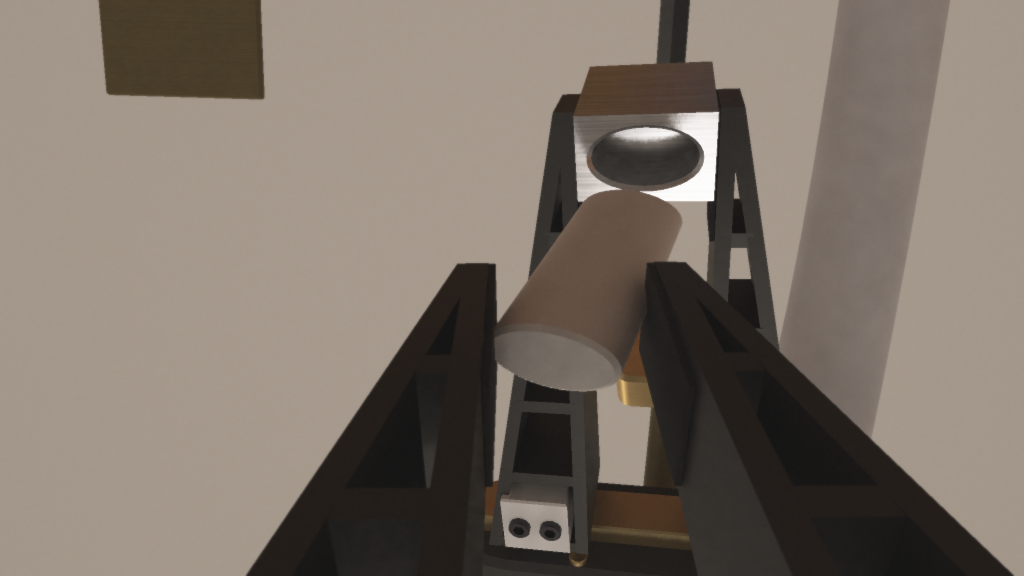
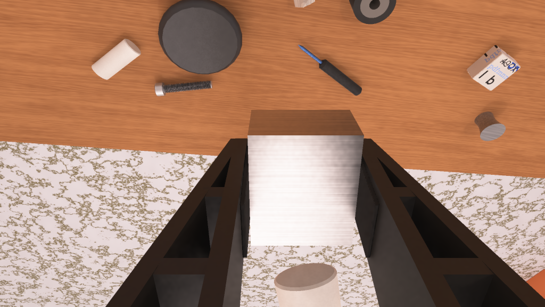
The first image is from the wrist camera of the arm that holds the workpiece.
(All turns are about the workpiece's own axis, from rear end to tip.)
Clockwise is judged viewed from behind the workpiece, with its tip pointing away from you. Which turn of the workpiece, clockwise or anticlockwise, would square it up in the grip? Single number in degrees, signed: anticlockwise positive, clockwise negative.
0
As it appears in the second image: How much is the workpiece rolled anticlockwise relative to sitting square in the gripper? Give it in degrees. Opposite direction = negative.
0
